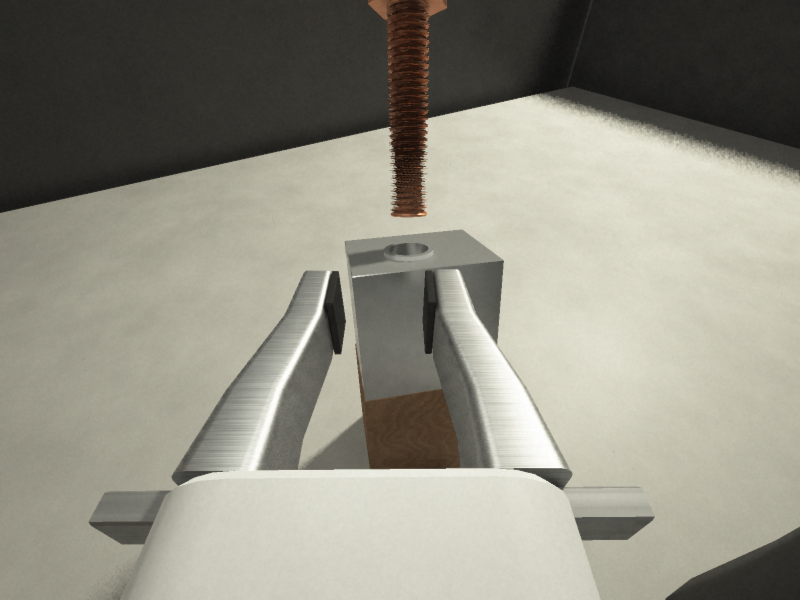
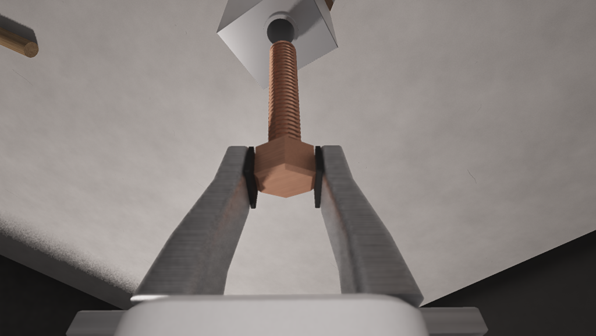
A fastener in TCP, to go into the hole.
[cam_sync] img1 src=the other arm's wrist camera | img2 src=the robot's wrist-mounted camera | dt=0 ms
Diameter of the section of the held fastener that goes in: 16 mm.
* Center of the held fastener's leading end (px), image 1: (408, 215)
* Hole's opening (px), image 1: (408, 248)
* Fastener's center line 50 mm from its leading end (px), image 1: (408, 81)
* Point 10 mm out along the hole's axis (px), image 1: (407, 225)
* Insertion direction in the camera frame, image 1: [0.05, 0.90, 0.43]
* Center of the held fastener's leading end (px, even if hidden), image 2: (283, 51)
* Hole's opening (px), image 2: (280, 33)
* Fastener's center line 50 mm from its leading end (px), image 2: (284, 115)
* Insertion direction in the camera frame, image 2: [-0.02, -0.77, 0.64]
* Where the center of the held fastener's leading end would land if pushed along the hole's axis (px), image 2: (283, 41)
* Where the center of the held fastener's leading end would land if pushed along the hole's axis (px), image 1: (409, 244)
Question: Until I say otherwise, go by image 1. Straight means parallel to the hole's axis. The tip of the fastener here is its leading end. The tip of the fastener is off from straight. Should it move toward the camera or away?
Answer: away
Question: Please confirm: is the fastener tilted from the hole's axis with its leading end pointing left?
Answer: Yes
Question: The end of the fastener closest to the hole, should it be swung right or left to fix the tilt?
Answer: It should be swung right.
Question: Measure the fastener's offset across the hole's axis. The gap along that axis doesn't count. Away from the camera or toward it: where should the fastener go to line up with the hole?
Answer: Toward it
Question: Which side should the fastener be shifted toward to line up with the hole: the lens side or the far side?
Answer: the lens side
